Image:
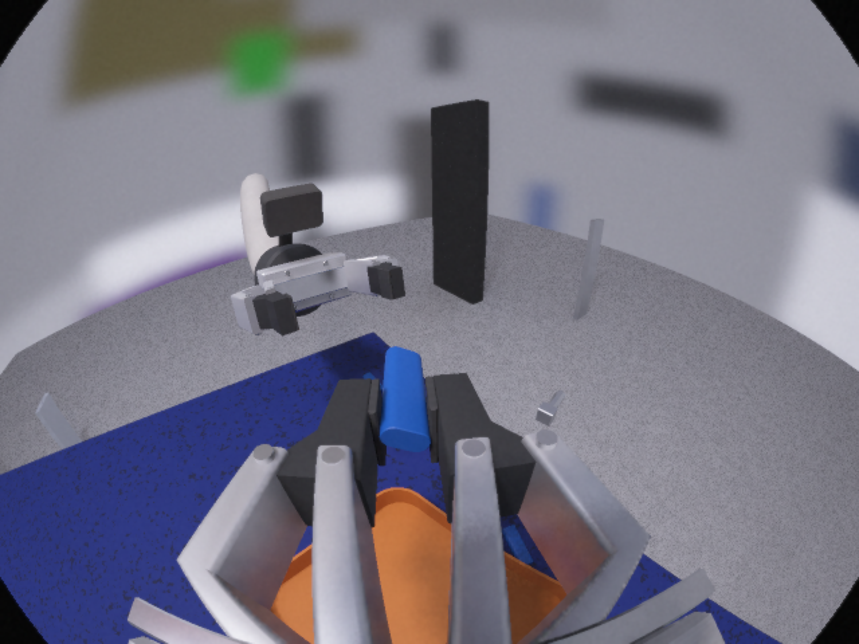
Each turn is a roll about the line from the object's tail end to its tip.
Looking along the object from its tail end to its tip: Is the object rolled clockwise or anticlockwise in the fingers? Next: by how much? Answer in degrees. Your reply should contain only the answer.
clockwise, 24°

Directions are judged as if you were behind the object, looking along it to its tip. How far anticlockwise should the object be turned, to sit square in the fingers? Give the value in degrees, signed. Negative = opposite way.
24

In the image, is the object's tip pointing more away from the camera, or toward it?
away
